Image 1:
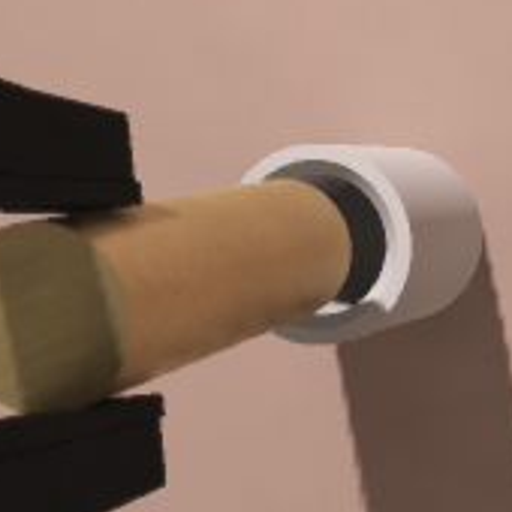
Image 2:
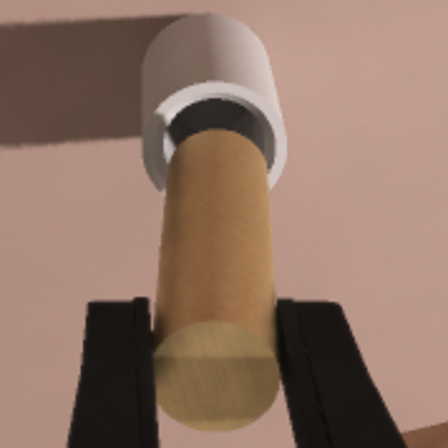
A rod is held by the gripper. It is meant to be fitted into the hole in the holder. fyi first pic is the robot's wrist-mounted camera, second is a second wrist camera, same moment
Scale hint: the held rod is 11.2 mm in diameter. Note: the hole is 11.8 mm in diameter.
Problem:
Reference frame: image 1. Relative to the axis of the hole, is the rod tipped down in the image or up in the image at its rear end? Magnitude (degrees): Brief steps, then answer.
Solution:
Tip at (283, 249)
30 mm back along its center line: (118, 296)
If it were straight, that would be at (113, 270)
The difference has a component of 26.7 px down in the image
At about 16.07 px/mm, that's 26.7 / 16.07 = 1.7 mm
Its rear end leans asin(1.7 / 30) = 3° that way, so its tip points up in the image
So: Down, 3 deg

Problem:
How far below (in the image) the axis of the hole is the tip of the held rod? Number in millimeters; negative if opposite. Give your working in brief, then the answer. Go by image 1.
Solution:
Tip at (283, 249), hole at (314, 245)
Gap along the axis ≈ 7.1 mm
Pushed straight in, it lands at (314, 245)
Its miss has a component of 0.1 px down in the image
Scale that way ≈ 12.01 px/mm
Offset = 0.1 / 12.01 = 0.0 mm
So: 0.0

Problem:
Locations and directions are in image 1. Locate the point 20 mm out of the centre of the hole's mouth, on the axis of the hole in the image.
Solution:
(221, 256)

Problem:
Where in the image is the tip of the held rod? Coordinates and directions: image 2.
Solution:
(217, 175)

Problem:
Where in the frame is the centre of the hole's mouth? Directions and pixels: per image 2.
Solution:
(214, 149)

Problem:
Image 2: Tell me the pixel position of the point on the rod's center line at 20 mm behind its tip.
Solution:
(216, 262)

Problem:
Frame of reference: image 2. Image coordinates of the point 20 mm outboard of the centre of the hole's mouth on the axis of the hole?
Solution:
(223, 229)

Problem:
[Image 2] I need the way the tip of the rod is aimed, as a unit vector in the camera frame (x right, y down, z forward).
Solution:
[0.09, -0.39, 0.92]

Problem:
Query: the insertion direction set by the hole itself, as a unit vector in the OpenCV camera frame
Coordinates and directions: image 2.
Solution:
[0.03, -0.39, 0.92]

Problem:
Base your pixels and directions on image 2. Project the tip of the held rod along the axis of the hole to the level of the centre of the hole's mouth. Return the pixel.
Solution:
(214, 149)
